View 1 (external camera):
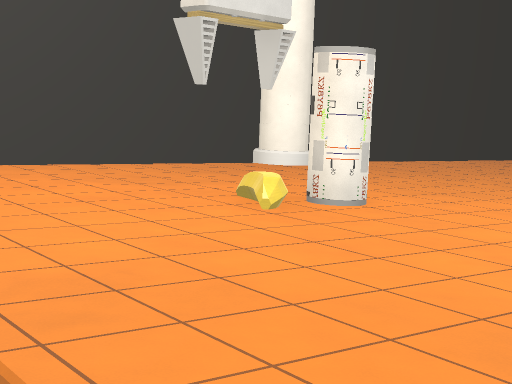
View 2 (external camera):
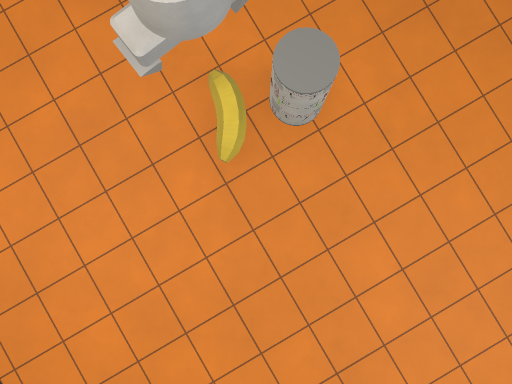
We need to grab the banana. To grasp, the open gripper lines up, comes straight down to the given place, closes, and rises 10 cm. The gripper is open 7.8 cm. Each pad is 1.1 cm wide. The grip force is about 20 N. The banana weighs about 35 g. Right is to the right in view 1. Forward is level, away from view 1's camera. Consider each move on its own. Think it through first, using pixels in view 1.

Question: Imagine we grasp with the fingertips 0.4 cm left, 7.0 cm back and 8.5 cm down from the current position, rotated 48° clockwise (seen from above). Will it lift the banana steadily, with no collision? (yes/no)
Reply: Open fingertips: (176, 186) and (271, 191)
Their height above the table: 1.2 cm
Way in: a finger hits the banana at (275, 177).
Answer: no

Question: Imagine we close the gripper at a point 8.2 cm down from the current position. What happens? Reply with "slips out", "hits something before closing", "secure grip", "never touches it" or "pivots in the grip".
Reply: Open fingertips: (198, 179) and (261, 176)
Their height above the table: 1.6 cm
Way in: clear.
Between the pads: nothing. They close 1.1 cm to the side of it.
Answer: never touches it
